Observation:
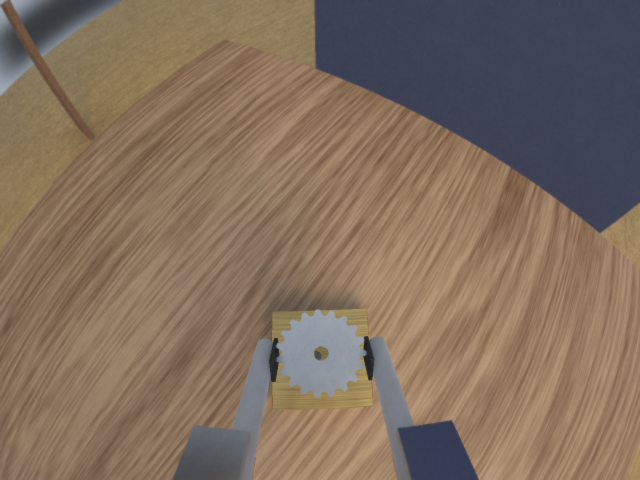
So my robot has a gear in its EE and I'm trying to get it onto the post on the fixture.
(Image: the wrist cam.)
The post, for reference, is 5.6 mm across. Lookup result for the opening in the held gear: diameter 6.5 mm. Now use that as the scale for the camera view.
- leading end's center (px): [321, 354]
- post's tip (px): [315, 356]
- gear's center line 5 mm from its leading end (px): [321, 353]
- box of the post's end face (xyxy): [310, 351, 321, 361]
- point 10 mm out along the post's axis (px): [315, 354]
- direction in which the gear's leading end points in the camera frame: [0.02, 0.39, 0.92]
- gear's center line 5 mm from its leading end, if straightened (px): [321, 353]
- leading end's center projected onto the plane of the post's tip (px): [321, 356]
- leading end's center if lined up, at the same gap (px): [315, 354]
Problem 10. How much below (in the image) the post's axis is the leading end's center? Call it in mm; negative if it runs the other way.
0.1
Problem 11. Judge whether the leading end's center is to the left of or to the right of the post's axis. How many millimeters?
right, 2.7 mm
